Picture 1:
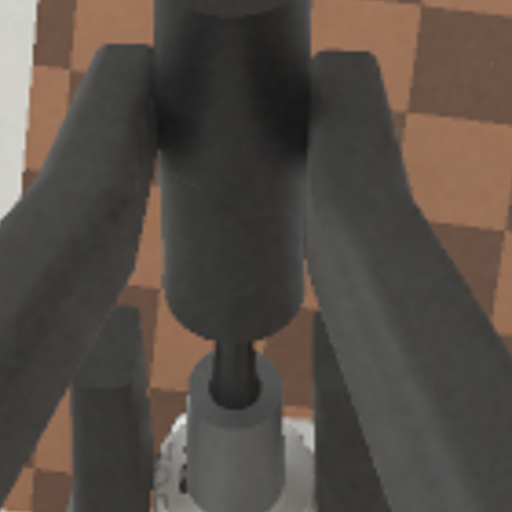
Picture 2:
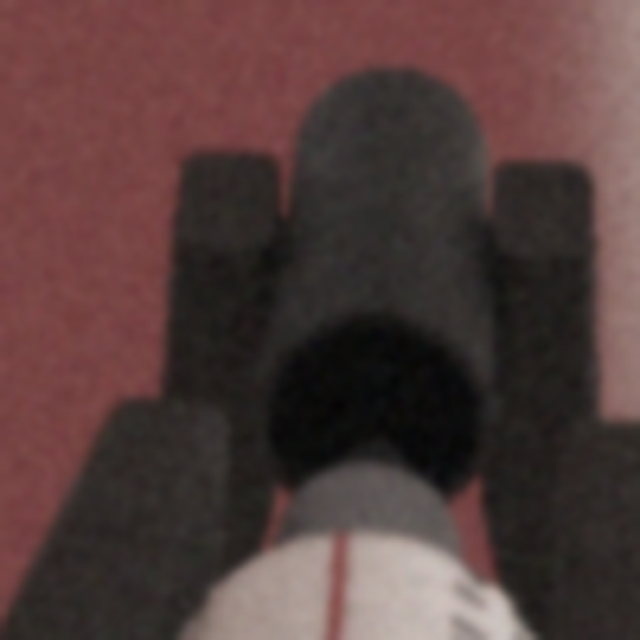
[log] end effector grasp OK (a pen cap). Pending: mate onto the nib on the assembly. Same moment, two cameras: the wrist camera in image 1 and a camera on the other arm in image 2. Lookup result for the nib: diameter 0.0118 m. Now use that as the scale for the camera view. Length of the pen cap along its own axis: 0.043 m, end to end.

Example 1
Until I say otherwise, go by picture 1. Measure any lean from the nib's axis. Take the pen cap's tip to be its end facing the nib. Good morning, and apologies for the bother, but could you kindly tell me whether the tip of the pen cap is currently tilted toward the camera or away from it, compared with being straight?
Toward

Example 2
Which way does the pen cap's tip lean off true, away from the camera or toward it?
Toward

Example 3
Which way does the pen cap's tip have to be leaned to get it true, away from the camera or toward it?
Away
